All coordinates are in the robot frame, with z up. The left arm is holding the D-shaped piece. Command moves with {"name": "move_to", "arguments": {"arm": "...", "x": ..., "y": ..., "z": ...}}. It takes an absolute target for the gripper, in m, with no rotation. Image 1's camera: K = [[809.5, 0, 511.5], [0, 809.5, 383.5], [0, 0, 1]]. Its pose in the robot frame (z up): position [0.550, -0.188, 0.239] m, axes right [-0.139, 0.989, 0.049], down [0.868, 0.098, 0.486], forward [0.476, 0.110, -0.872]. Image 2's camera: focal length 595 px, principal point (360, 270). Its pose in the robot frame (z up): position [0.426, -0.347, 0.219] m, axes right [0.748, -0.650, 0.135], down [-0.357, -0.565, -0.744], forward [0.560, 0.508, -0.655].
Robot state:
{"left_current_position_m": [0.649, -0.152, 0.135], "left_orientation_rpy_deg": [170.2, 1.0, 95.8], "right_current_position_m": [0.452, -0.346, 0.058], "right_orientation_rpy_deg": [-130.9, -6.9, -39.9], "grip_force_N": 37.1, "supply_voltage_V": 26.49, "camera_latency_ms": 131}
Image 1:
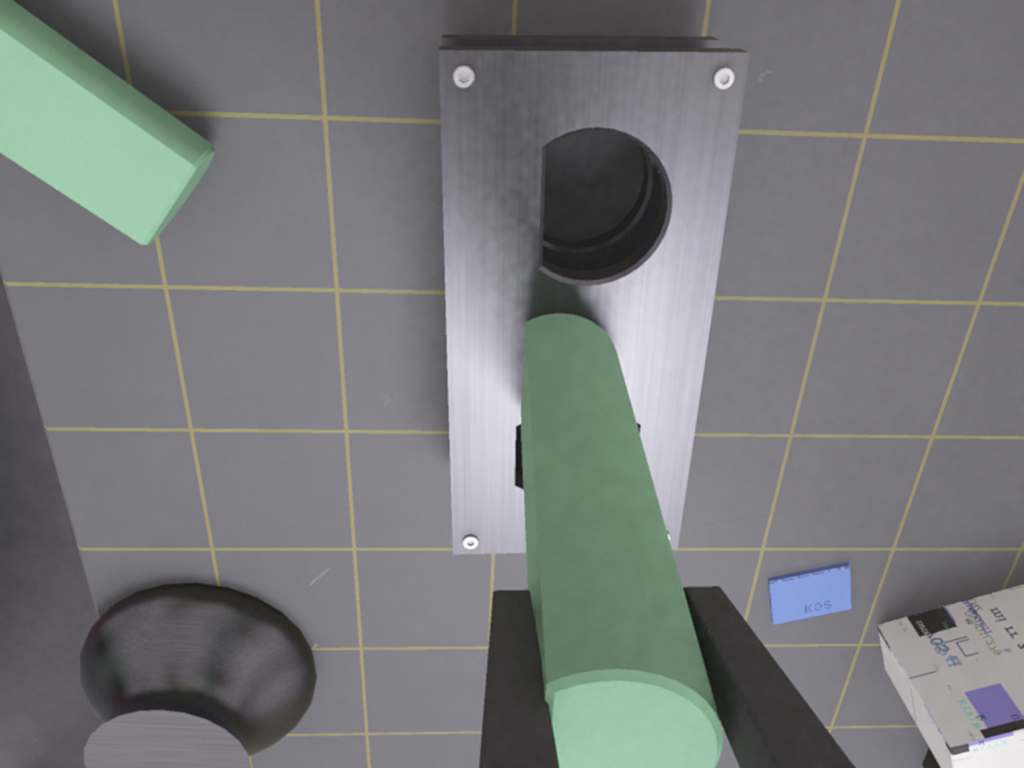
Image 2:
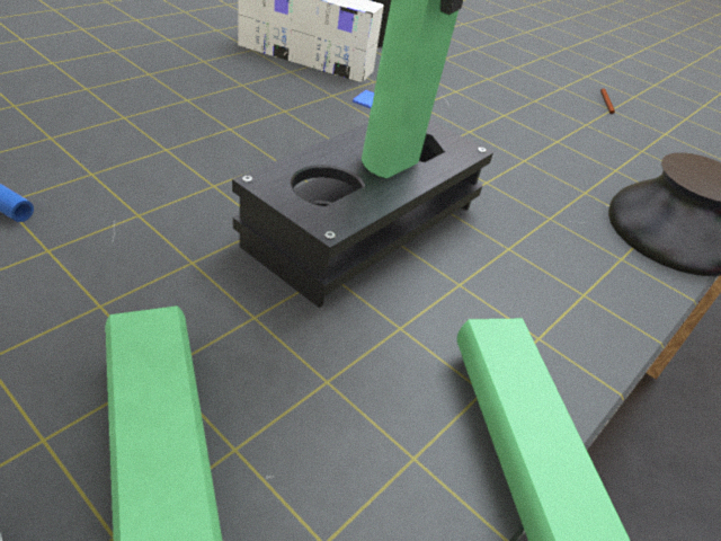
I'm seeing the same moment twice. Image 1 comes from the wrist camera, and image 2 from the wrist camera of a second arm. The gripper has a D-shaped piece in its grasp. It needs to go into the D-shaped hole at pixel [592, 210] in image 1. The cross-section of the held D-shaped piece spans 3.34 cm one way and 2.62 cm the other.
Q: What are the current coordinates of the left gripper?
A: [0.649, -0.152, 0.135]

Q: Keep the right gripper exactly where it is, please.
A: {"name": "move_to", "arguments": {"arm": "right", "x": 0.452, "y": -0.346, "z": 0.058}}

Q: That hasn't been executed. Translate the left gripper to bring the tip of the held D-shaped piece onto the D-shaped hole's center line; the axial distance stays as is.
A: {"name": "move_to", "arguments": {"arm": "left", "x": 0.605, "y": -0.151, "z": 0.135}}
